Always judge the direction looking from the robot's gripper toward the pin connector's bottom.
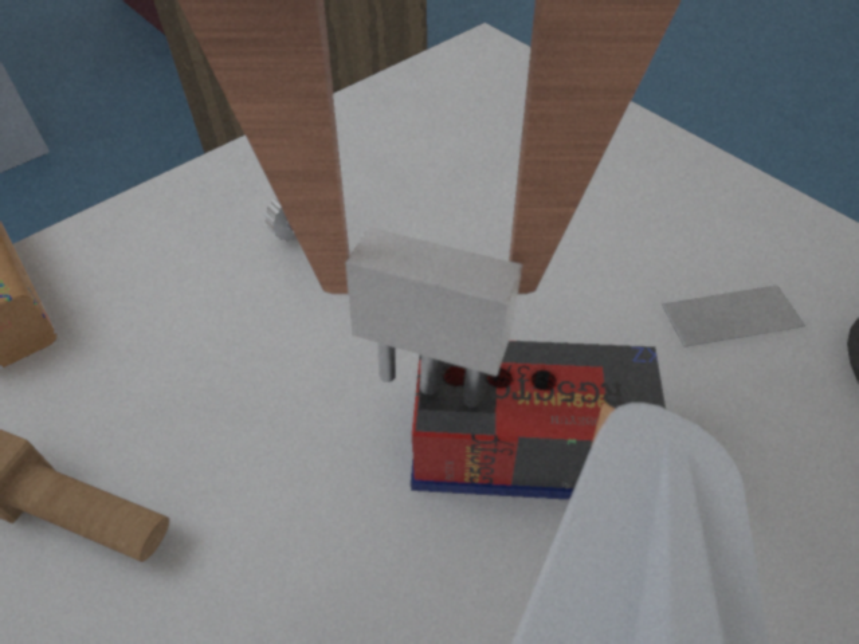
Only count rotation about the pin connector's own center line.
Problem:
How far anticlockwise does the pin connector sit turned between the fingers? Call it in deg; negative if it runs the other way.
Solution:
-19
